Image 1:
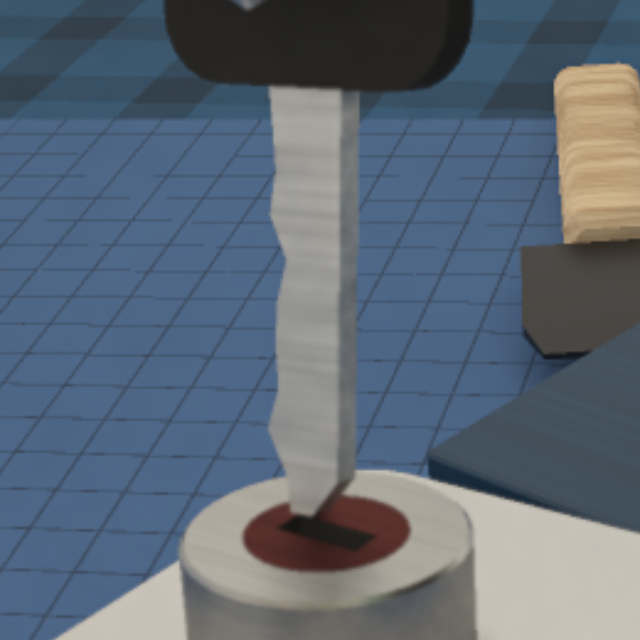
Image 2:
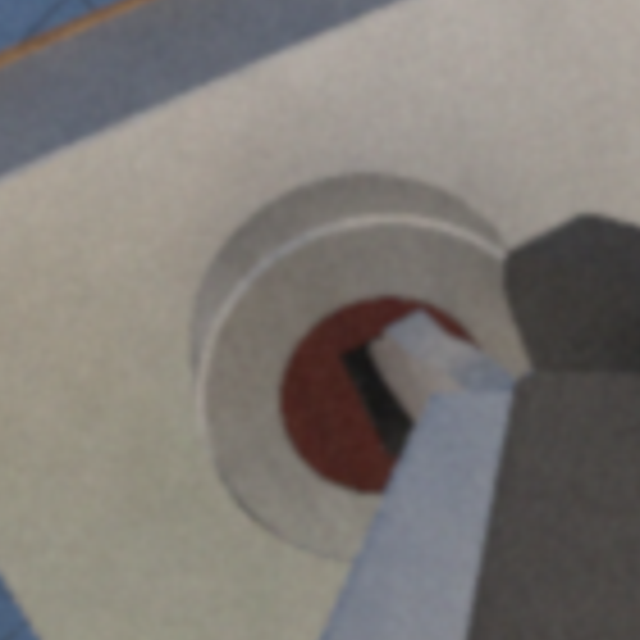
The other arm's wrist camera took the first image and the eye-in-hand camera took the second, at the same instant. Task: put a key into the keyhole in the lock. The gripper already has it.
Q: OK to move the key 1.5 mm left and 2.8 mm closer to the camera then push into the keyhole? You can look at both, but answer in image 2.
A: No. That move goes the wrong way. Tilt the key's tail end 12 deg left and 5 deg farther from the camera, pivoting on its tip. Shift the key 1.5 mm left and 2.8 mm farther from the camera. Then slide it straight in.
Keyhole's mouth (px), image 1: (326,532)
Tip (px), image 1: (310,511)
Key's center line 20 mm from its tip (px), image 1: (311,256)
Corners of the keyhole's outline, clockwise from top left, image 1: (275,529), (298,514), (378,536), (355,551)
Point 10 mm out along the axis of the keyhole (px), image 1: (319,414)
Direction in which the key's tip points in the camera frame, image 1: [-0.02, 0.98, 0.19]
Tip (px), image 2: (392,351)
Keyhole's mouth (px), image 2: (385,397)
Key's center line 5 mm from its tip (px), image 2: (419,367)
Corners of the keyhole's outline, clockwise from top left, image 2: (337,354), (382,333), (432,439), (388,459)
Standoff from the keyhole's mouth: 0.5 mm
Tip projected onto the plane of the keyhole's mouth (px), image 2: (391,348)
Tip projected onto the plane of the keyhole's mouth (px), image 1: (310,516)
